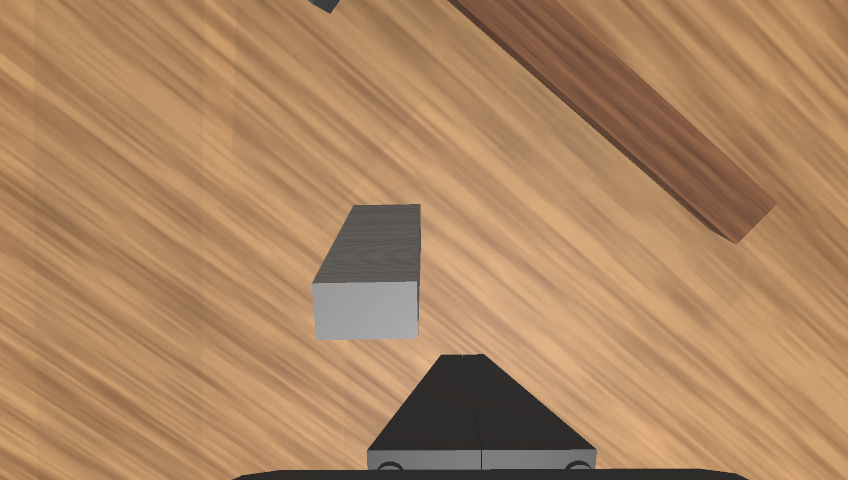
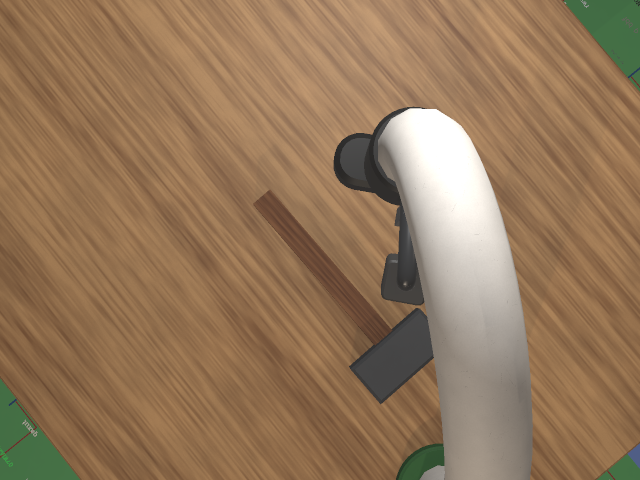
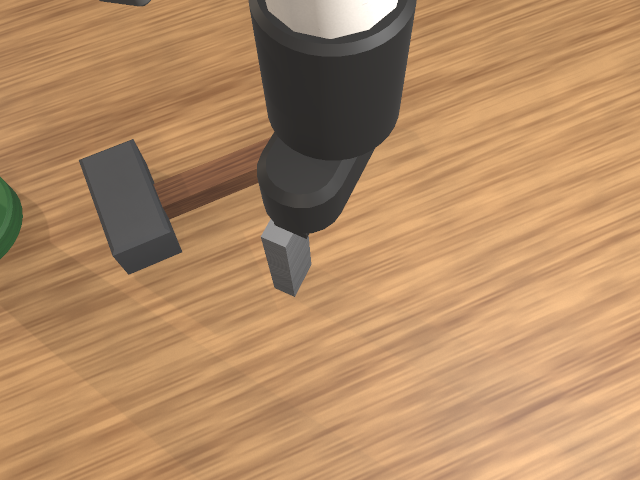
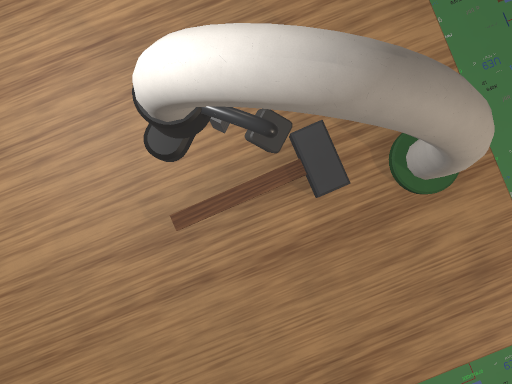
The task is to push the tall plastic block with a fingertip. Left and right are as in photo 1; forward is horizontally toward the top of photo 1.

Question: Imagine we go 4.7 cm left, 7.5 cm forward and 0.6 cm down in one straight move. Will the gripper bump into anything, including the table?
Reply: Yes
